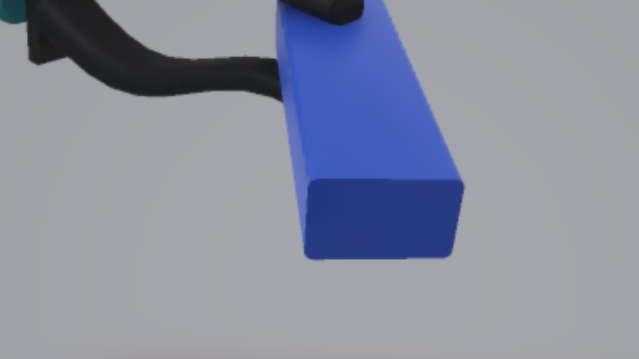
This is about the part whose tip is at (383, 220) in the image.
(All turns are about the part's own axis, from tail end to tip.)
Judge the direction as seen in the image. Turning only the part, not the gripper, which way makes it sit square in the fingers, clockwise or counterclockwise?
clockwise
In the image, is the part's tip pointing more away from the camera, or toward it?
toward
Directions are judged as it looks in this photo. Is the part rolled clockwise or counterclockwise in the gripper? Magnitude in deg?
counterclockwise, 6 degrees
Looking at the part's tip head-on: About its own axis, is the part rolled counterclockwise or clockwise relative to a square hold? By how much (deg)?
counterclockwise, 6 degrees
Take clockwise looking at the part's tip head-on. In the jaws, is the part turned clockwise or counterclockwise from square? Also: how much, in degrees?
counterclockwise, 6 degrees
